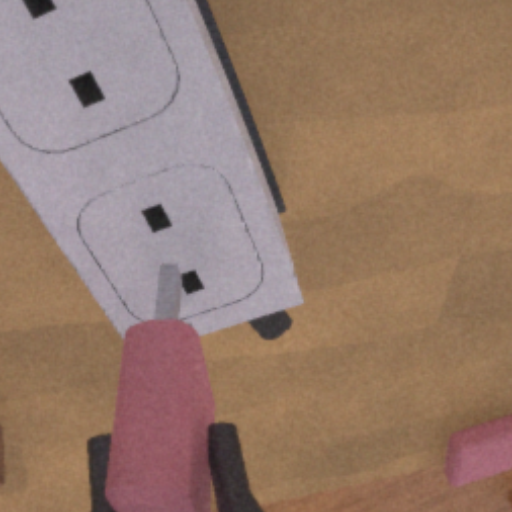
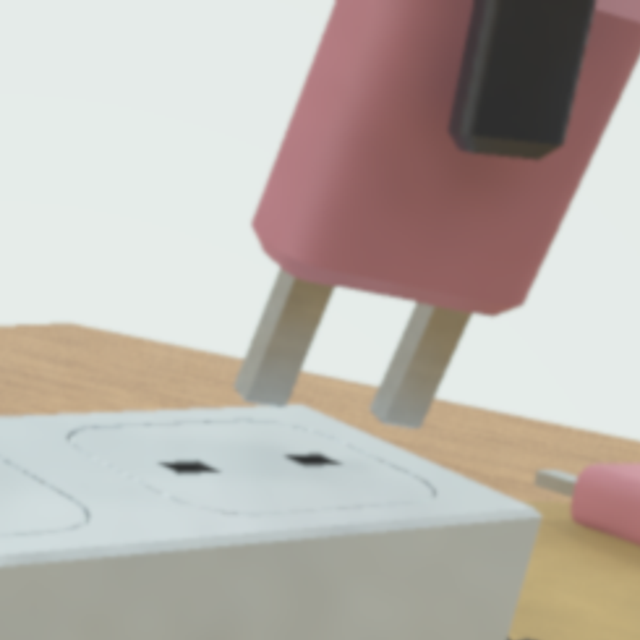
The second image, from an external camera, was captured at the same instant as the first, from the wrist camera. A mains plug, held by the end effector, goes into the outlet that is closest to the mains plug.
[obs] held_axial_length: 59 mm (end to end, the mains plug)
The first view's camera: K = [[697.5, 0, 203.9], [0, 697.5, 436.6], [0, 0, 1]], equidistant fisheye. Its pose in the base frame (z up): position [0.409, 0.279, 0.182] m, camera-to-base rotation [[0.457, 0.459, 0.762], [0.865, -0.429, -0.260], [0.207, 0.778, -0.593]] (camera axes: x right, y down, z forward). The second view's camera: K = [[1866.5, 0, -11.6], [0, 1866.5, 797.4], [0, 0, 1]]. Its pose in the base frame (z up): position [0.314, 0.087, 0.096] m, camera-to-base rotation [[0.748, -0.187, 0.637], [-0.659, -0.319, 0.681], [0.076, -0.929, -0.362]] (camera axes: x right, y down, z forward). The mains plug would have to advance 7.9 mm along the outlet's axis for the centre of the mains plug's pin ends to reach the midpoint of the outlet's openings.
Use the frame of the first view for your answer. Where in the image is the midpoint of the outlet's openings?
[174, 251]
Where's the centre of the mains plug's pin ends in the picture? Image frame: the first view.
[179, 301]
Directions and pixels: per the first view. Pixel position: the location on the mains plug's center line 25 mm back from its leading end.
[171, 390]
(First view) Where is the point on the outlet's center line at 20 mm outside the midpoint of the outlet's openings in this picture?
[181, 309]
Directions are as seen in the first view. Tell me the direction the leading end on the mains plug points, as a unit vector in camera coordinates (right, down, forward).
[0.04, -0.88, 0.47]
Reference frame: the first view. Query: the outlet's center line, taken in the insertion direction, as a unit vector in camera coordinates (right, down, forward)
[-0.10, -0.81, 0.57]
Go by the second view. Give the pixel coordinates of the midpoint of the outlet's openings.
[252, 463]
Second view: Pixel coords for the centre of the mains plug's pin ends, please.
[327, 410]
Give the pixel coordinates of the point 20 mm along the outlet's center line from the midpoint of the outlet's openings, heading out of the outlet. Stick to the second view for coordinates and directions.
[283, 315]
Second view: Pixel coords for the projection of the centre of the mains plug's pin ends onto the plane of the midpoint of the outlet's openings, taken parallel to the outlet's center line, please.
[314, 467]
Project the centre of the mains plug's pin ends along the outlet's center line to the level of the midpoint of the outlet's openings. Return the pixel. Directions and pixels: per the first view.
[176, 280]
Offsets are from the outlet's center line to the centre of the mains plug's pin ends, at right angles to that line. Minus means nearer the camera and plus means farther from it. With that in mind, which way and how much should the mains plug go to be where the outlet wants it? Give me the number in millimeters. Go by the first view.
-9.3 mm
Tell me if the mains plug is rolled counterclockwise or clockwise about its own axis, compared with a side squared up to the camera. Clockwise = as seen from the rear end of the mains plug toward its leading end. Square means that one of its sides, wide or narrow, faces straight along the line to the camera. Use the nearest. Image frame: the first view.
Counterclockwise
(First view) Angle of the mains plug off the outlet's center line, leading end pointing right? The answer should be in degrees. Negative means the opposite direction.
+8.7
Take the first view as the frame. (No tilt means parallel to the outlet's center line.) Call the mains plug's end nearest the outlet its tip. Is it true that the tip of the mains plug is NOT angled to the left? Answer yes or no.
yes
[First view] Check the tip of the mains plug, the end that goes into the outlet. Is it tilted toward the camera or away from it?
Toward the camera
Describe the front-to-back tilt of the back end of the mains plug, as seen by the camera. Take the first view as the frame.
Leaning away from the camera
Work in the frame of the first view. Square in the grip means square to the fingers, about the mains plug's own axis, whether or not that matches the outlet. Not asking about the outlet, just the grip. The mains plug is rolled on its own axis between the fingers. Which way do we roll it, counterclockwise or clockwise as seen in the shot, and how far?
Clockwise, 10.6°
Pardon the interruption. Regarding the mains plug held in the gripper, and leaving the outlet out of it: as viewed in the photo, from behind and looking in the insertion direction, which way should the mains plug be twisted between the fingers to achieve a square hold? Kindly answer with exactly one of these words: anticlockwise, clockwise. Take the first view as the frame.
clockwise
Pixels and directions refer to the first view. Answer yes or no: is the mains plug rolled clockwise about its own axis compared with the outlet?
Yes
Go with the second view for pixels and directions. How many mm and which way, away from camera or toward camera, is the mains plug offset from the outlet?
4.1 mm away from the camera.
